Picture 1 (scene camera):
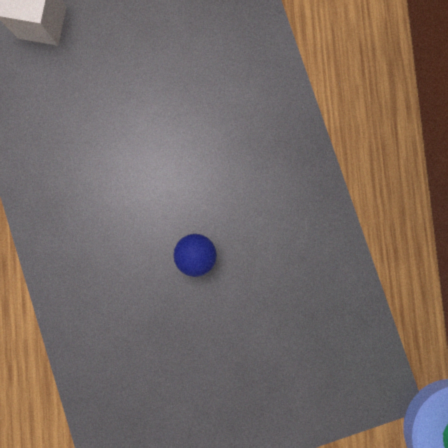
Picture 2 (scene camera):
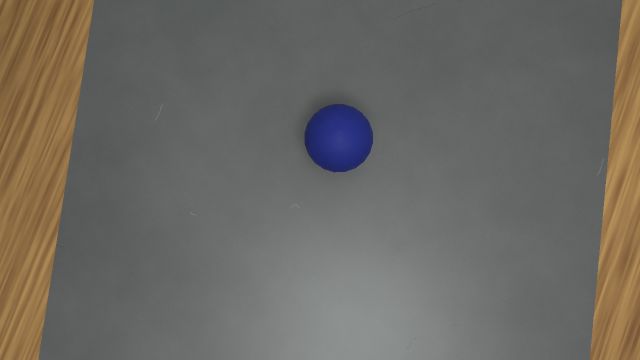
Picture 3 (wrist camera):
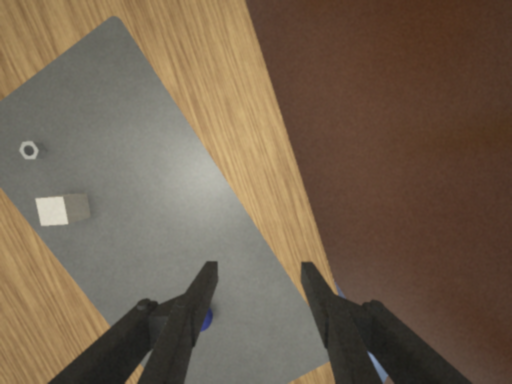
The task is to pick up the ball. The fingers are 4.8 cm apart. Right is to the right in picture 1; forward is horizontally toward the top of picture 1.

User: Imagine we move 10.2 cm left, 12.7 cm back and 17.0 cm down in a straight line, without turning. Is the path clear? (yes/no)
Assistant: yes
